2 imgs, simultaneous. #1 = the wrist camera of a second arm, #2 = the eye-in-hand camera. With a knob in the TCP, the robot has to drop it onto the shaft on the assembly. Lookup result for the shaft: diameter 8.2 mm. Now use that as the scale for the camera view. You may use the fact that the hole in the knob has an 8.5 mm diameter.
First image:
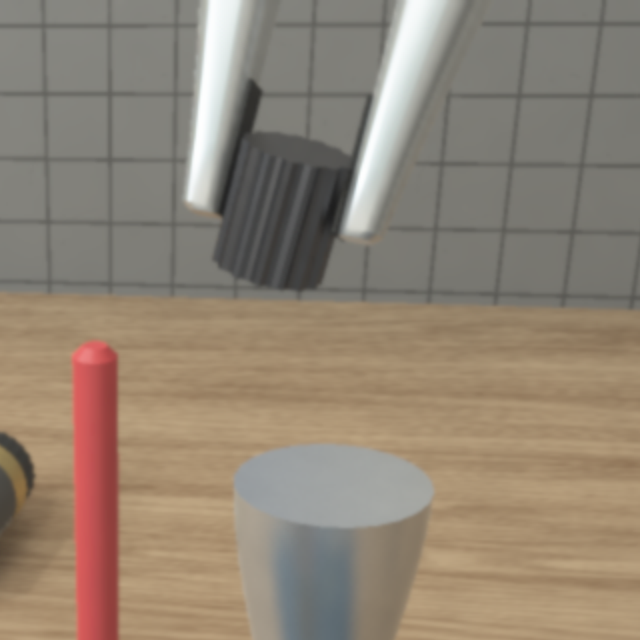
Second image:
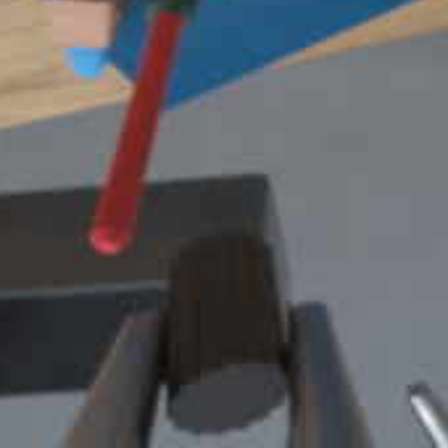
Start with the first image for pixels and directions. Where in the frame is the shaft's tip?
(95, 345)

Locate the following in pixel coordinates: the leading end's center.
(266, 269)

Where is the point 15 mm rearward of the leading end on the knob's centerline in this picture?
(289, 186)

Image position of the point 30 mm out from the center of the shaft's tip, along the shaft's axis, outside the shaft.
(93, 176)

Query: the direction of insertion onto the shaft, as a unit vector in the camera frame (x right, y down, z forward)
[0.03, 0.89, 0.46]

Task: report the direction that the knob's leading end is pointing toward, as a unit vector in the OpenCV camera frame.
[-0.18, 0.85, 0.49]

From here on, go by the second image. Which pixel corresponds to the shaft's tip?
(107, 247)

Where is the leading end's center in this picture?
(220, 266)

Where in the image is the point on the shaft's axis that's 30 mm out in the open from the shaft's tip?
(60, 425)

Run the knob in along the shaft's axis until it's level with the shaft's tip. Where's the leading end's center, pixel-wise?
(228, 201)

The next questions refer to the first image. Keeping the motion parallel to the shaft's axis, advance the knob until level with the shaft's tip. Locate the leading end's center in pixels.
(263, 337)

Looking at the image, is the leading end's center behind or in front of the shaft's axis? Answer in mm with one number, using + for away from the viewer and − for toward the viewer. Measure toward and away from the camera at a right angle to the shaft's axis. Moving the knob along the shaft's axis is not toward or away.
4.3

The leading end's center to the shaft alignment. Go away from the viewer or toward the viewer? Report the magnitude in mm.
toward, 4.3 mm

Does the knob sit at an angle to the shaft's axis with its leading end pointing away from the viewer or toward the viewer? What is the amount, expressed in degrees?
away, 1°

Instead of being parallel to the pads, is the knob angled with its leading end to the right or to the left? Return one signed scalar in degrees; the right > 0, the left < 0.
-8

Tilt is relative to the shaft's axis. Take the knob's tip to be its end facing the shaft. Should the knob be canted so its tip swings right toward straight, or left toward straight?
Right

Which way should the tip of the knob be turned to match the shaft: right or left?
Right

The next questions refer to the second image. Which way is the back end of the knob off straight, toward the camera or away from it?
Toward the camera, by 6°.

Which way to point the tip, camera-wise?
Toward the camera.

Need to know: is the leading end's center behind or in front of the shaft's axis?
in front

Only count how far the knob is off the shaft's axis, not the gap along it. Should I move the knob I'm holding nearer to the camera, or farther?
I should move it farther.
